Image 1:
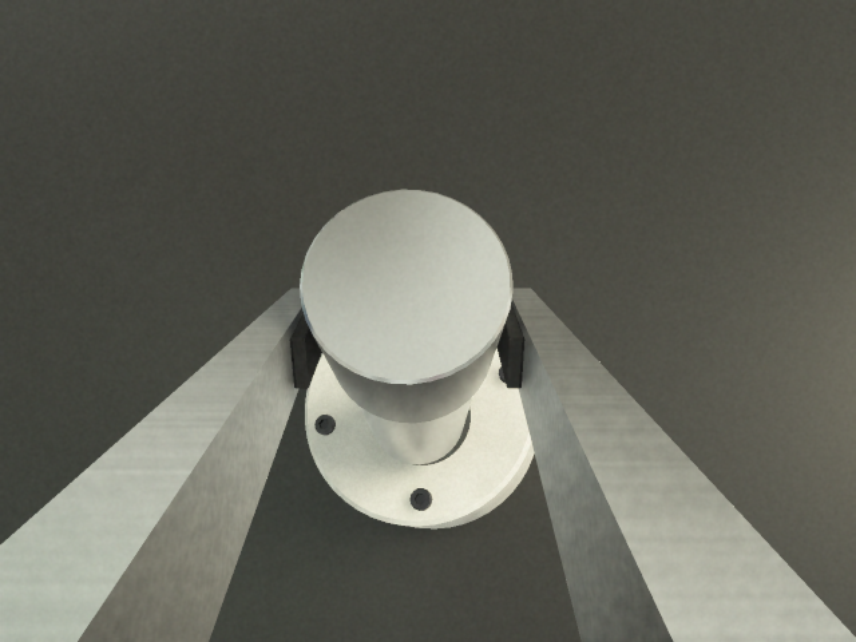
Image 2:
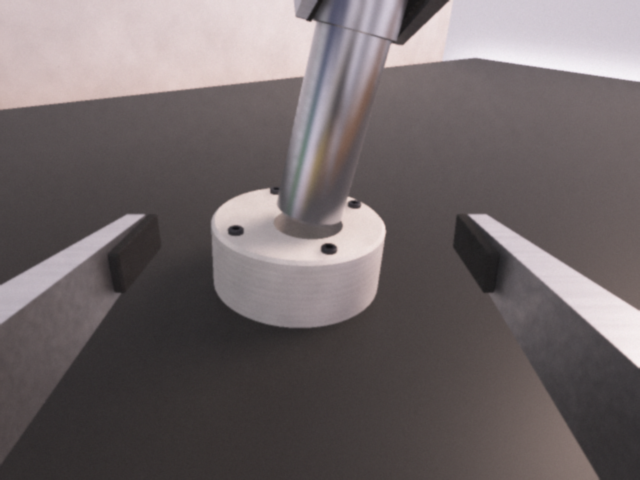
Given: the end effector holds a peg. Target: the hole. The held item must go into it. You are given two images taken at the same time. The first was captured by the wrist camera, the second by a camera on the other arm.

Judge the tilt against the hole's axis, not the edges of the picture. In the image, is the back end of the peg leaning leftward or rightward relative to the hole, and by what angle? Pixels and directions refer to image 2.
Rightward, 10°
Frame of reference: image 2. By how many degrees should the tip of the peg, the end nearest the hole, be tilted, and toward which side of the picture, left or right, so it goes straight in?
10° to the right
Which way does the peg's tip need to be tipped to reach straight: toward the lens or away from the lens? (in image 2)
Away from the lens, by 4°.
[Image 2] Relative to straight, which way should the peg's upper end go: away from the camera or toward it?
Its upper end should go toward the camera.
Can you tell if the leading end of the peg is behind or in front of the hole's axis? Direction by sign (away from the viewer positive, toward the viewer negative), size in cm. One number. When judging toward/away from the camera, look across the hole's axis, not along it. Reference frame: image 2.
-0.16
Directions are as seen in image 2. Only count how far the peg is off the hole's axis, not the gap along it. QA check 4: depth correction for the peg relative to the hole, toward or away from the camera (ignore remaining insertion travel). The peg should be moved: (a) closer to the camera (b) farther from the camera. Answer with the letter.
b
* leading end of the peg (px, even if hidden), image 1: (417, 418)
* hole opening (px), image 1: (423, 416)
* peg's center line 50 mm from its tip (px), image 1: (414, 376)
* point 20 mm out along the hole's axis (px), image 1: (410, 403)
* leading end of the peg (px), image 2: (308, 214)
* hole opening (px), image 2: (308, 223)
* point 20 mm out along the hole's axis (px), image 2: (311, 181)
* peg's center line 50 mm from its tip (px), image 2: (336, 99)
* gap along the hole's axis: 0.52 cm
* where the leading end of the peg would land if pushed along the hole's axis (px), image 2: (307, 224)
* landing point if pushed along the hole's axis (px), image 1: (420, 421)
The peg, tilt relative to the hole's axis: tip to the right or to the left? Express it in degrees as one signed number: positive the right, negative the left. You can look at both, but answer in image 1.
-11
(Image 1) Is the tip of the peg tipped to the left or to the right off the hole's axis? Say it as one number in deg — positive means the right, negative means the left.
-11
